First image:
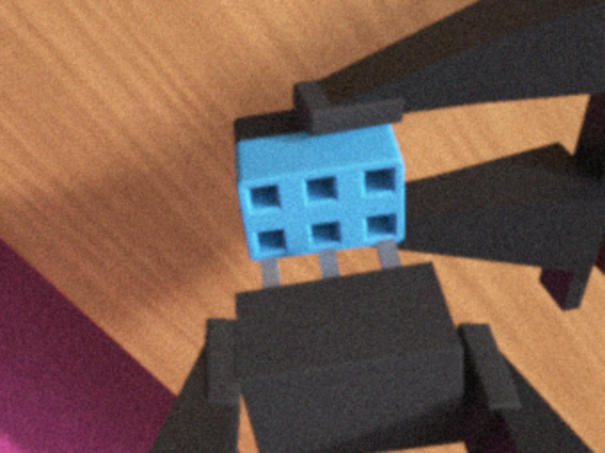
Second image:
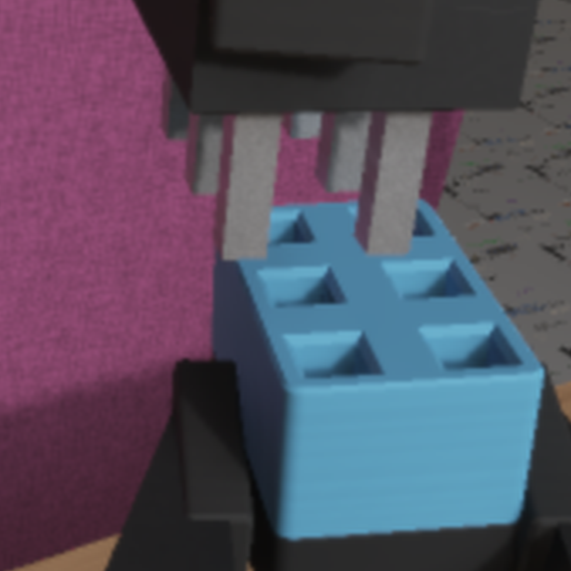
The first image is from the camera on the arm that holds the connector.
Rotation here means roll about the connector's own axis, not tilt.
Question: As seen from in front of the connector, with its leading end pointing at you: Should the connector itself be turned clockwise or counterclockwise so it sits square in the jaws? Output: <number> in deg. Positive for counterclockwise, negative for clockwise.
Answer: 13

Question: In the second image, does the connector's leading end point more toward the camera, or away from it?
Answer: Away

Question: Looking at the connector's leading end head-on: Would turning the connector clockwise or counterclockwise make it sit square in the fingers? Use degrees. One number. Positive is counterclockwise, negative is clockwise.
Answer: 13
